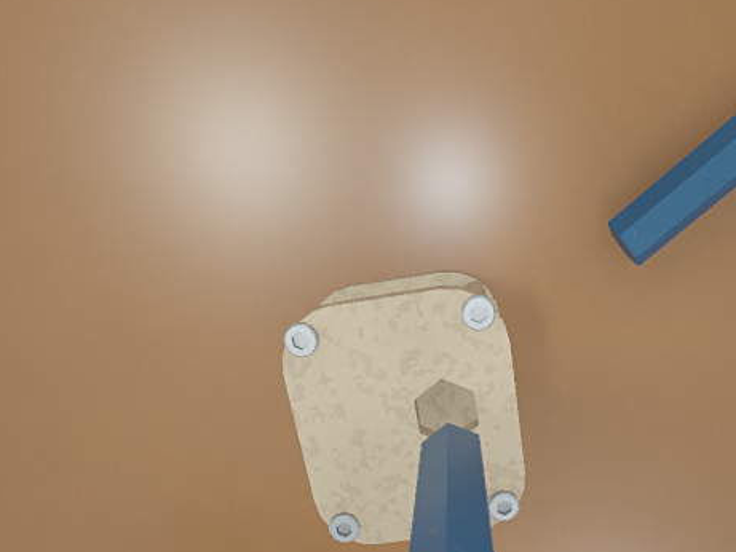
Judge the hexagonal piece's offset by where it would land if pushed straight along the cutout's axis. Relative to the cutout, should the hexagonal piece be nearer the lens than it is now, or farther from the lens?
Nearer
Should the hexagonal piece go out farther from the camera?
No
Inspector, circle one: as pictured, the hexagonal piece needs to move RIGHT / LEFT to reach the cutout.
Left
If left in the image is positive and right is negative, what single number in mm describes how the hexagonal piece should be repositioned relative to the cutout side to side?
+1.3 mm
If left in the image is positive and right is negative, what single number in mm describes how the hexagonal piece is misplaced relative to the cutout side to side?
-1.3 mm
